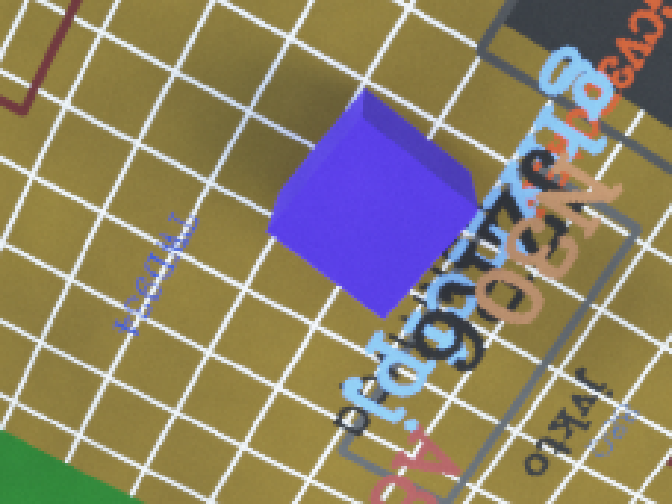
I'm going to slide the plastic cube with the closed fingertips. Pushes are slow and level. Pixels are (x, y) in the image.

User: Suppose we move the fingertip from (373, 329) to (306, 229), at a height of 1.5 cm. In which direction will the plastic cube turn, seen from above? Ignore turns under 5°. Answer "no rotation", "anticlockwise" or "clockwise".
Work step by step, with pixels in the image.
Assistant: In the image, it goes mostly up.
The center of mass is at (373, 199).
The push's line passes left of the center of mass.
Pushing up, left of the center of mass, turns it clockwise.
Answer: clockwise
